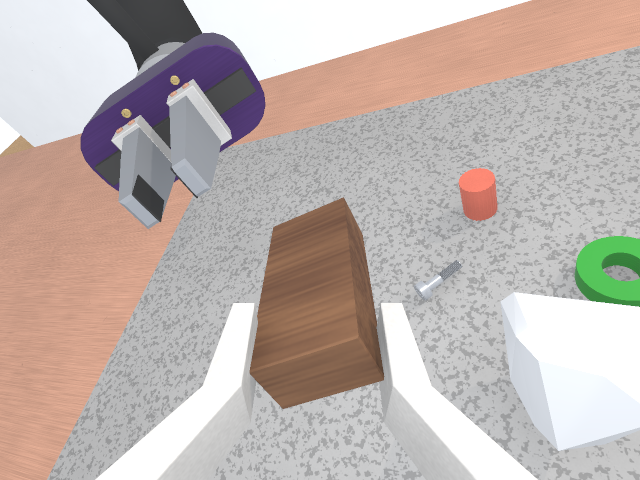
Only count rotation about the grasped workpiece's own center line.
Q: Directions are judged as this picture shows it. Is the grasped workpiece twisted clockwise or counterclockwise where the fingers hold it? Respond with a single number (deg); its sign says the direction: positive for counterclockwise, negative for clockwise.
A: +26

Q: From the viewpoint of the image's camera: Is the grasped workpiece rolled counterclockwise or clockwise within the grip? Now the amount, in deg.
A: counterclockwise, 26°

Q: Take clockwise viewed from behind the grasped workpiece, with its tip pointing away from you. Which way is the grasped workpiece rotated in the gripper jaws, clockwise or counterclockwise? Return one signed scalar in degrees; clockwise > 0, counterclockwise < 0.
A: -26
